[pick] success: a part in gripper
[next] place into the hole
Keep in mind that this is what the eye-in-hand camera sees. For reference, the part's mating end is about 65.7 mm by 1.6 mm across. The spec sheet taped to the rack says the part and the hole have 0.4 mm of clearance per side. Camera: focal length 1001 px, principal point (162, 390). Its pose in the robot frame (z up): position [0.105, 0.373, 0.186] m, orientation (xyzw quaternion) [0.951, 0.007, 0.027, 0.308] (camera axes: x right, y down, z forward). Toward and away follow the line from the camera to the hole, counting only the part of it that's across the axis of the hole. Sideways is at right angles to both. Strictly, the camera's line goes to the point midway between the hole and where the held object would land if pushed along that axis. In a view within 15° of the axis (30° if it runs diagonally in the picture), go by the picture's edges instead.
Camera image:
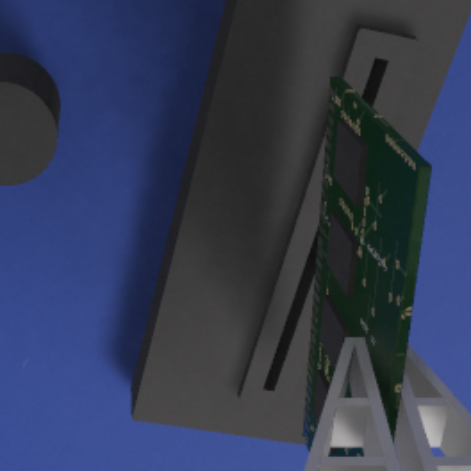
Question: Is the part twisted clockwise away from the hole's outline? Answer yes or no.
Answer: No
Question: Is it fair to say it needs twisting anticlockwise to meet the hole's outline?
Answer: No
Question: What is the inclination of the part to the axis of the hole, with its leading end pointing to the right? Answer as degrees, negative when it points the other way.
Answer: -5
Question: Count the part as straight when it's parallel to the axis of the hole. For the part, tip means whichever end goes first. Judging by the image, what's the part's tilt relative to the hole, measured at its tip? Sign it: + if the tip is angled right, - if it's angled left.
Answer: -5°
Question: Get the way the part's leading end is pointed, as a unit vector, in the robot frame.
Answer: [-0.05, -0.08, -1.00]
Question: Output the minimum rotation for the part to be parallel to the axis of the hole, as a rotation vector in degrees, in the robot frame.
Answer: [5, -3, 0]
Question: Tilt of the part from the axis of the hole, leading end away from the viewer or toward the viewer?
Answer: Away
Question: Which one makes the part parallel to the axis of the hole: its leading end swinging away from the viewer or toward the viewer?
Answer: Toward
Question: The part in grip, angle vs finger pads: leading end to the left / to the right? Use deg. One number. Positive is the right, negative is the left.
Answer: -6
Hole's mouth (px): (319, 242)
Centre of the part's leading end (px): (319, 273)
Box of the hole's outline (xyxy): [263, 61, 387, 389]
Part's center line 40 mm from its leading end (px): (388, 396)
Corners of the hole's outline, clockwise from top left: (374, 61), (387, 63), (274, 389), (263, 387)
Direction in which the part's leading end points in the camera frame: [-0.10, -0.52, 0.85]
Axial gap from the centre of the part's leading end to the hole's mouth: 1.1 cm
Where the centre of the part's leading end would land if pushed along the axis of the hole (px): (308, 242)
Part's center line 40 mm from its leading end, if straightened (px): (370, 417)
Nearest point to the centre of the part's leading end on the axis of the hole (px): (330, 273)
